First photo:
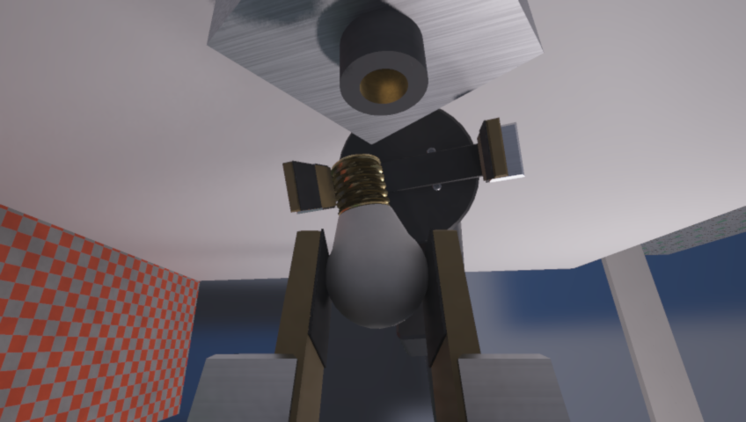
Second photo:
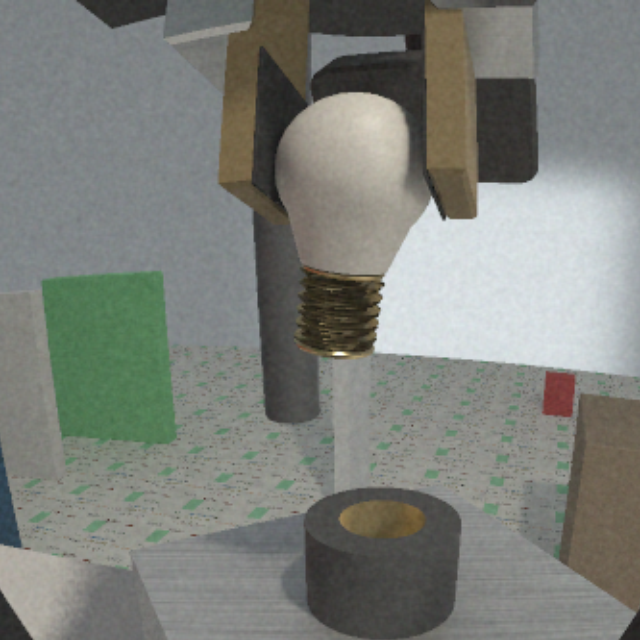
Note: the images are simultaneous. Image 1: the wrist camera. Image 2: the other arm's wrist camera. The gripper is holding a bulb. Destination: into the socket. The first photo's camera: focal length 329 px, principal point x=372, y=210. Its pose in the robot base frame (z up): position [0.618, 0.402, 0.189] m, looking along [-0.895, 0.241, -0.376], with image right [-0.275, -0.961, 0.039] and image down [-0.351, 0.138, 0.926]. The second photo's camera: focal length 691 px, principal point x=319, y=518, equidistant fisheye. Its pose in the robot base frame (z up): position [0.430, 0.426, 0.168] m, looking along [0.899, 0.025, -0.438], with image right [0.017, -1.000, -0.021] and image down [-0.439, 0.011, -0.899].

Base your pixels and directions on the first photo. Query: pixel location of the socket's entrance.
x=383, y=87
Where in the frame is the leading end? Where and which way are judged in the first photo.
x=355, y=165
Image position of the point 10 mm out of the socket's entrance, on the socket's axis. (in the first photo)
x=385, y=113
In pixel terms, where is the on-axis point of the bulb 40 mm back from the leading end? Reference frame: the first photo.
x=385, y=318
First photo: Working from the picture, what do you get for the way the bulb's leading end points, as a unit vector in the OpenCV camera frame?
[-0.19, -0.93, 0.31]
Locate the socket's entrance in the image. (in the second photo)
x=382, y=518
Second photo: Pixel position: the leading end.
x=334, y=346
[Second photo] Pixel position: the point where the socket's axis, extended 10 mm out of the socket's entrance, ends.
x=383, y=465
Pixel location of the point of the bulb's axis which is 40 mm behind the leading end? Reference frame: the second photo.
x=363, y=105
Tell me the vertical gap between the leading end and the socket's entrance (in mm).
29.2 mm
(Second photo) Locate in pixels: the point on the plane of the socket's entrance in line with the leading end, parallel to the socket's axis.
x=336, y=506
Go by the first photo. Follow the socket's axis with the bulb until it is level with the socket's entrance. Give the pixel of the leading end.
x=353, y=81
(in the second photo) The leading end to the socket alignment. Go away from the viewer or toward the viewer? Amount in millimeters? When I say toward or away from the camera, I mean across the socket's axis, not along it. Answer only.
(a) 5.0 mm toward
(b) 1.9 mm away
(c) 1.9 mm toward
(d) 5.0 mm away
a
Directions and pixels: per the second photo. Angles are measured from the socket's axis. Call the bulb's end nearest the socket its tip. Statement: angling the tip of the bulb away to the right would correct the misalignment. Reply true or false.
true
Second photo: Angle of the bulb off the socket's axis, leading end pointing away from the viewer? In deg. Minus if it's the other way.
+6
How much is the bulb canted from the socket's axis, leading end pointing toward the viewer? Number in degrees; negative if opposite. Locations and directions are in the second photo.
-6
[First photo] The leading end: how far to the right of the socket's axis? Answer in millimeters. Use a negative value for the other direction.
-9.2
